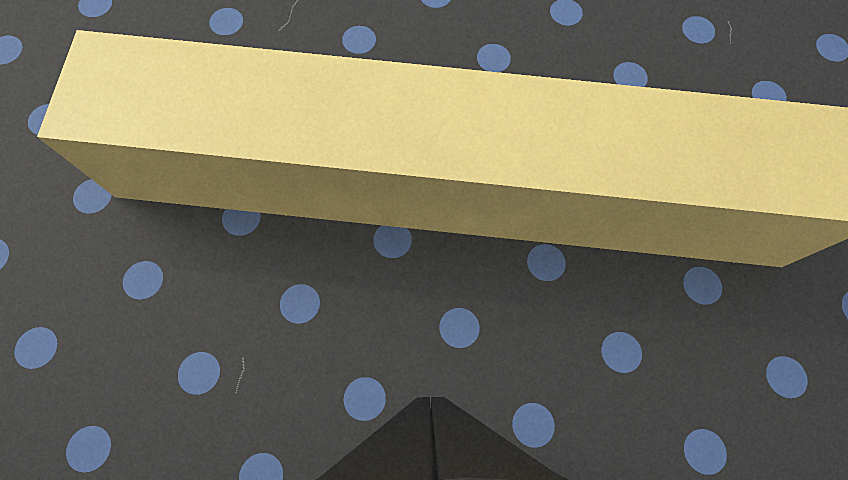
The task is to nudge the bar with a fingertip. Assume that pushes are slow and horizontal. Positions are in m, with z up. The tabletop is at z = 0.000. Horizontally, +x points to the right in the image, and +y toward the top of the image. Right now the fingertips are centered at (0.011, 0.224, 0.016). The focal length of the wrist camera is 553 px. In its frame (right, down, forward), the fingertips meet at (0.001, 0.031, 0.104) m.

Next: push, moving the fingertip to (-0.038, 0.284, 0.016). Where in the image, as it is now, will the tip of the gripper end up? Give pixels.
(208, 120)

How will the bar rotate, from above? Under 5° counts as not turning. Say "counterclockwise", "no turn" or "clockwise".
clockwise
